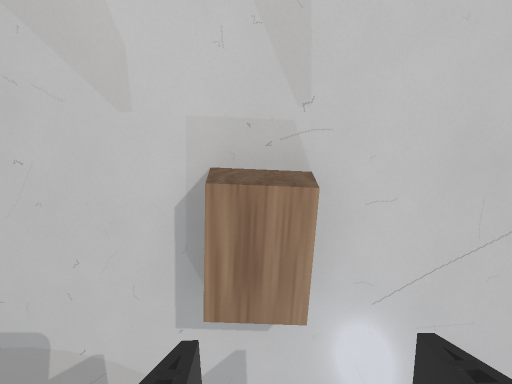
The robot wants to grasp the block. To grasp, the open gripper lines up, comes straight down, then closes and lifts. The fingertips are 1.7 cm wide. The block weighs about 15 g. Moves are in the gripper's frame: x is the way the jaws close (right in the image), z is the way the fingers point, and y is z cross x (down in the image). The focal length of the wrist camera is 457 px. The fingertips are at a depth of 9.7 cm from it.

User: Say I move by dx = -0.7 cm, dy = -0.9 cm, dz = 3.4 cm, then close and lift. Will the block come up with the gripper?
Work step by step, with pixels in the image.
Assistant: Open fingertips: (185, 262) and (348, 257)
Their height above the table: 2.5 cm
Way in: clear.
Between the pads: nothing. They close 0.8 cm short of it.
Answer: No

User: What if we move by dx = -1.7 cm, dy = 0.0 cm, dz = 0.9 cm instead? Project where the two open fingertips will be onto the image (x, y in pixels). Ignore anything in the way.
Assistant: (131, 349) and (326, 343)
